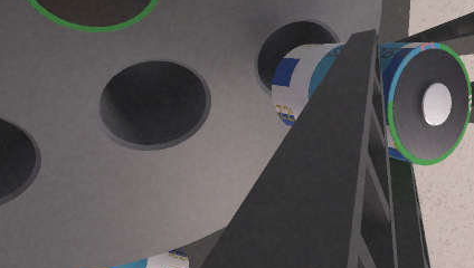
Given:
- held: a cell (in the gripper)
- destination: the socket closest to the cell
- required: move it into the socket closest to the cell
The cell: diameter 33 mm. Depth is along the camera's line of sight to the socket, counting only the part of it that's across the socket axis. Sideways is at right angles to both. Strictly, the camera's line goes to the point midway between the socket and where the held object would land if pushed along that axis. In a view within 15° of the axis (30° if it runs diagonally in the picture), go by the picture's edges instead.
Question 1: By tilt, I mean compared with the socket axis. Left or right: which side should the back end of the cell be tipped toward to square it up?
Left
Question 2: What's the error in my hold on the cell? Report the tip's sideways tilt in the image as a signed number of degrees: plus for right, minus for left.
-22°
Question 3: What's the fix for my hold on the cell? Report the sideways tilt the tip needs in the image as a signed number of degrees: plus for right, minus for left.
22°
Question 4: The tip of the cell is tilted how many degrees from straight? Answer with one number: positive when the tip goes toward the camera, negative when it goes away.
-9°
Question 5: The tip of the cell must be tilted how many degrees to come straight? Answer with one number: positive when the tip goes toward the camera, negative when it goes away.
+9°
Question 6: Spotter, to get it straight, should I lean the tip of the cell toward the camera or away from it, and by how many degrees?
Toward the camera, 9°
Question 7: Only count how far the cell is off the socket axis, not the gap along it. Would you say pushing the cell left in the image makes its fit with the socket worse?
Yes
